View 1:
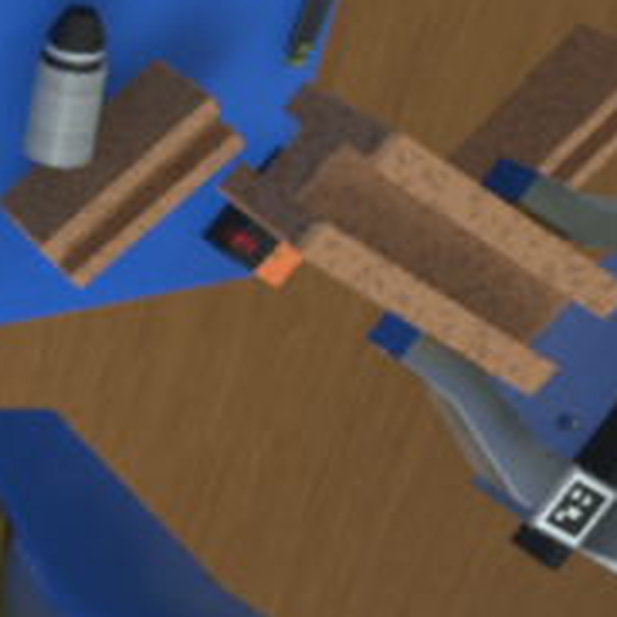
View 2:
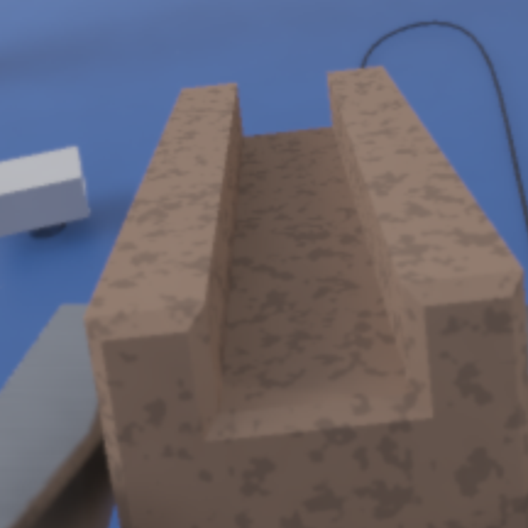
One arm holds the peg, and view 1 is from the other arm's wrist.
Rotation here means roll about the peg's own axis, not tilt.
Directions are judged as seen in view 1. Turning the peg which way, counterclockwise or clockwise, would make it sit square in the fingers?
Counterclockwise
